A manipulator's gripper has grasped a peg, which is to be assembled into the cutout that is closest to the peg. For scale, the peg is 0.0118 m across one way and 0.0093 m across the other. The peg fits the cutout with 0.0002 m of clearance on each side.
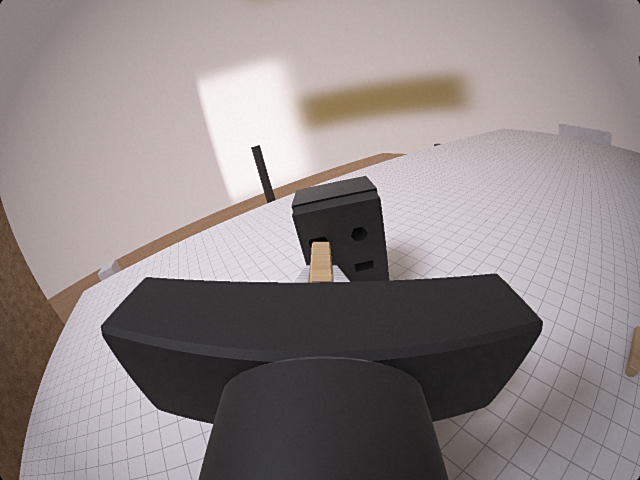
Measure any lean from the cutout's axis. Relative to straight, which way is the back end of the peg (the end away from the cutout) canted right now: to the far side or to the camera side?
Camera side

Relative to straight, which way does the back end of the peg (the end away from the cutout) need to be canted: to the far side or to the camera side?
Far side

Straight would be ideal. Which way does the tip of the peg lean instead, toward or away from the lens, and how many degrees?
Away from the lens, 2.6°

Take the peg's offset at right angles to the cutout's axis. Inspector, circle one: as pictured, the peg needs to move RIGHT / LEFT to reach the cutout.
Left

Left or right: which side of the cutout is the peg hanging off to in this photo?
right

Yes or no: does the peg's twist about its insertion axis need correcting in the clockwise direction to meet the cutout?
No
